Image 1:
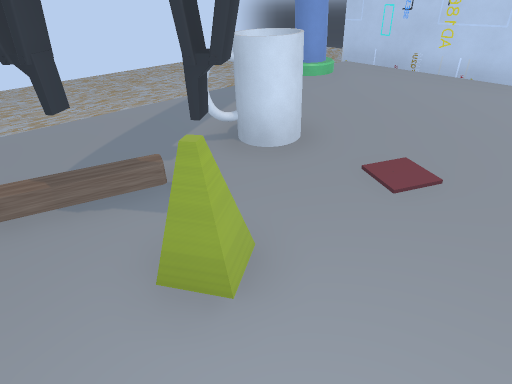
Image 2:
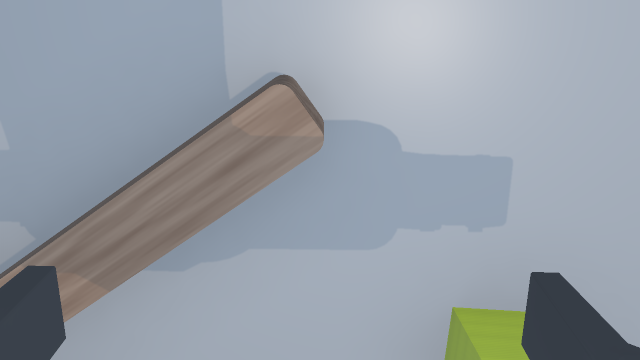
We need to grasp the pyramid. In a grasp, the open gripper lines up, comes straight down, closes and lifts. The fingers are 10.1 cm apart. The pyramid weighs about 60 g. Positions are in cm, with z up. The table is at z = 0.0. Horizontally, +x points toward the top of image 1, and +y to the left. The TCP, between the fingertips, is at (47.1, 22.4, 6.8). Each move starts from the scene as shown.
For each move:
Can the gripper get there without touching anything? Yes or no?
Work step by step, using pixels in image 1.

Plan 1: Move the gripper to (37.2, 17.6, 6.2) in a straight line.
Path of the gripper's tip: (125, 113) to (162, 193)
Height above the table: 6.8 cm to 6.2 cm
Nothing is in the way.
Answer: Yes

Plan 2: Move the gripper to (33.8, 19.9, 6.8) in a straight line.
Path of the gripper's tip: (125, 113) to (70, 231)
Height above the table: 6.8 cm to 6.8 cm
After 5.2 cm, a finger hits the pyramid at (193, 152).
Answer: No

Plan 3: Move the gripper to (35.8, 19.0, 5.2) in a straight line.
Path of the gripper's tip: (125, 113) to (127, 231)
Height above the table: 6.8 cm to 5.2 cm
After 5.3 cm, a finger hits the pyramid at (206, 164).
Answer: No

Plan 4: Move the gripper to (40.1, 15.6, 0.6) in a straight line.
Path of the gripper's tip: (125, 113) to (224, 247)
Height above the table: 6.8 cm to 0.6 cm
Nothing is in the way.
Answer: Yes

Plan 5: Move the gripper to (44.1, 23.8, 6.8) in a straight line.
Path of the gripper's tip: (125, 113) to (87, 129)
Height above the table: 6.8 cm to 6.8 cm
Nothing is in the way.
Answer: Yes
